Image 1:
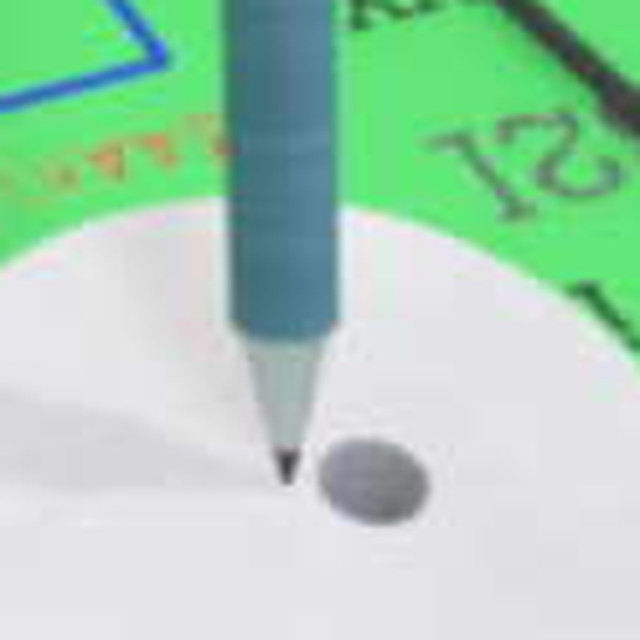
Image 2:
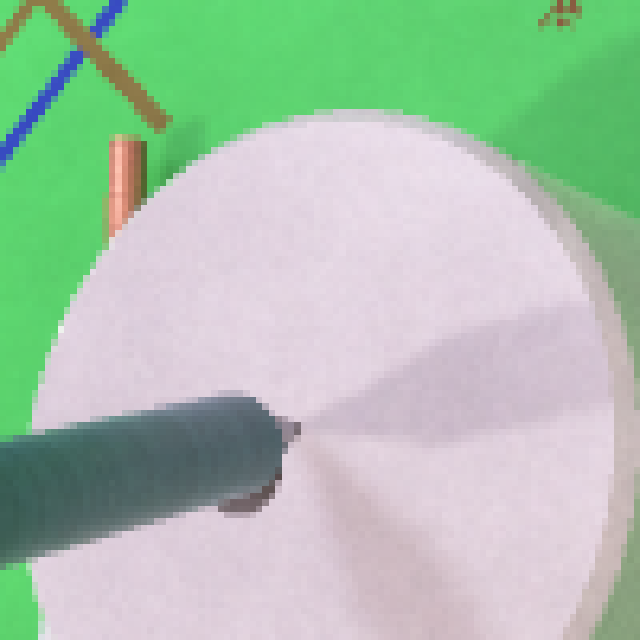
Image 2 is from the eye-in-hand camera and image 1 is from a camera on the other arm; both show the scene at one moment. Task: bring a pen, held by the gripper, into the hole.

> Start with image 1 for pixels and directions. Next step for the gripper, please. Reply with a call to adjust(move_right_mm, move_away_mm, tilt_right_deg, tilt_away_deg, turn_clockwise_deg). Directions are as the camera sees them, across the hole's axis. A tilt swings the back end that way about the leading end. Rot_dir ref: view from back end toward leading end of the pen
adjust(7.1, 2.8, 10, -18, 0)
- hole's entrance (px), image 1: (372, 481)
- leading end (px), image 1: (287, 483)
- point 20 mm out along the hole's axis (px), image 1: (406, 319)
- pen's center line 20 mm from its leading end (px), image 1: (283, 274)
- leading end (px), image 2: (296, 428)
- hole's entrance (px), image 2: (241, 466)
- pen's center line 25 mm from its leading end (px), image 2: (195, 454)
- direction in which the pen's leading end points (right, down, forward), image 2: [0.55, 0.00, 0.83]
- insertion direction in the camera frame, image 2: [0.72, 0.26, 0.65]
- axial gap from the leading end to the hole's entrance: 0.3 mm
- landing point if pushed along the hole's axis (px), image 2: (298, 428)
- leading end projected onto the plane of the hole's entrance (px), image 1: (287, 486)
